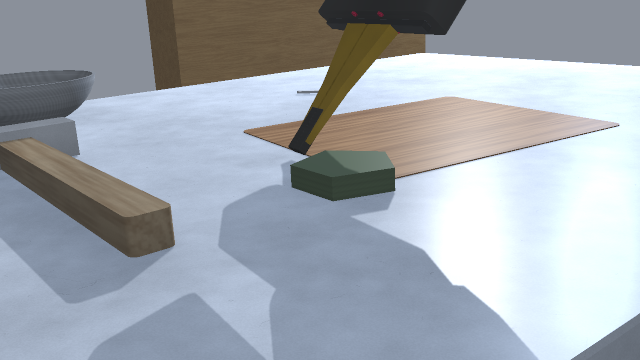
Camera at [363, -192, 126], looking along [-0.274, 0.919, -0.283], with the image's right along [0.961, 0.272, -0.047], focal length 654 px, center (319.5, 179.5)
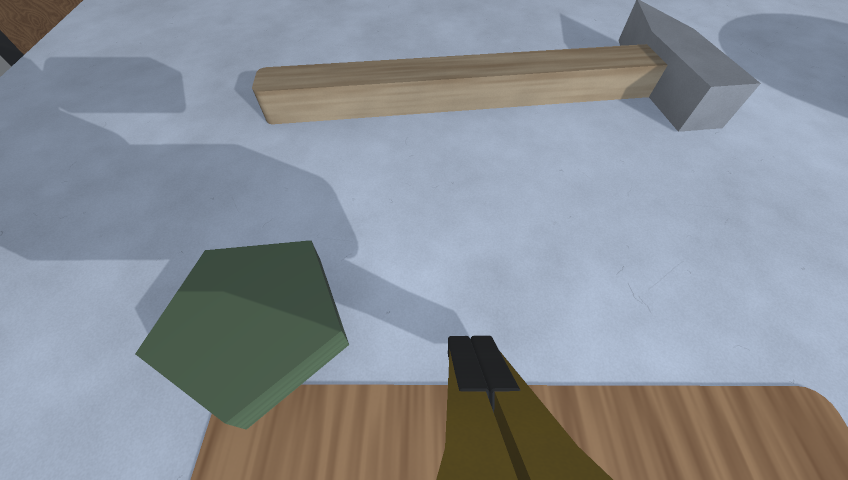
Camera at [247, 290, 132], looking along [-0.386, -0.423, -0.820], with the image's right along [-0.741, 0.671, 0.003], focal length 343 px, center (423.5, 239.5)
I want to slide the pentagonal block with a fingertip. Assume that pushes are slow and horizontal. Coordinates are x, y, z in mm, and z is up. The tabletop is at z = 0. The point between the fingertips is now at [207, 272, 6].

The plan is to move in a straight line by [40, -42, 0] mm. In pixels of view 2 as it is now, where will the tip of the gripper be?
[315, 333]

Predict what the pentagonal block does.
It slides along with almost no turn.

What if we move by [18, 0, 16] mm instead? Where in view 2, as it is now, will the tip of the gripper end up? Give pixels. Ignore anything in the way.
[435, 368]

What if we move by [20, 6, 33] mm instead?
[446, 373]
